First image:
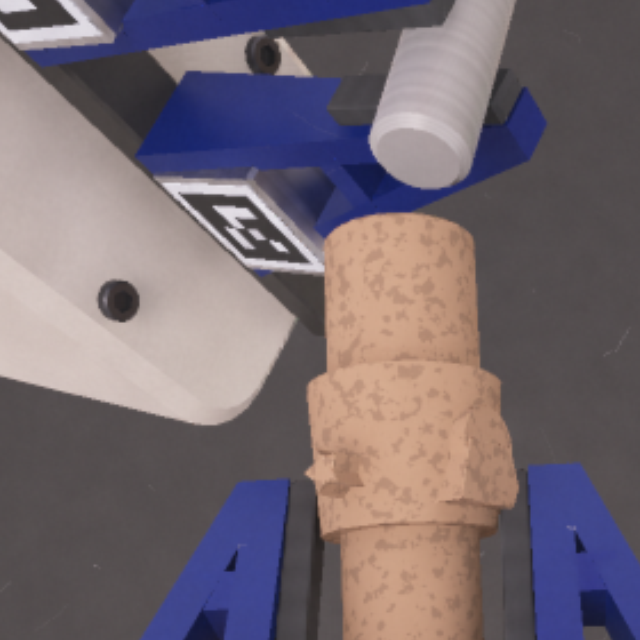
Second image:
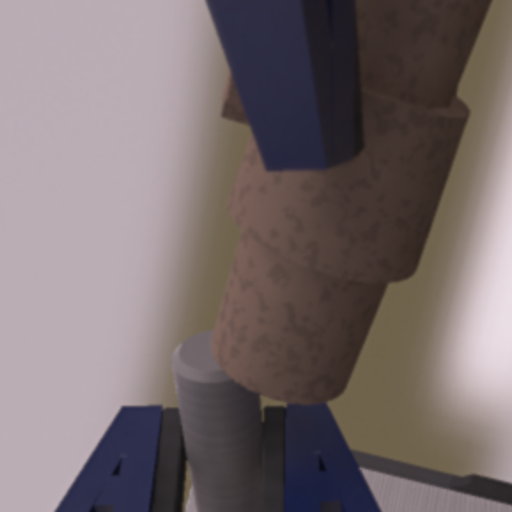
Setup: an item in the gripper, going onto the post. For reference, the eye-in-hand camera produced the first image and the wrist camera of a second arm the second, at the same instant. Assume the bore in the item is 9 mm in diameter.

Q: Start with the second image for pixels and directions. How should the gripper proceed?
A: Swing the item's tail end 20° left and 4° toward the camera, pivoting on its leading end. Shift the item 6.0 mm left and 6.1 mm away from the camera. Then guide it straight on.
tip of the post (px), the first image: (418, 159)
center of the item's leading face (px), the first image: (399, 243)
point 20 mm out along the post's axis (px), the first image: (355, 374)
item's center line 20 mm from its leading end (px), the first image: (407, 471)
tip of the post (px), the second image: (213, 349)
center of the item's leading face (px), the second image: (279, 363)
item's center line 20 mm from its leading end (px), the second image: (353, 147)
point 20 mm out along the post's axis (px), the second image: (189, 145)
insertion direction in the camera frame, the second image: [0.02, 0.73, 0.68]
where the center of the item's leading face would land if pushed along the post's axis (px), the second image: (280, 383)
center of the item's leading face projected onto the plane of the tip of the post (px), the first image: (405, 223)
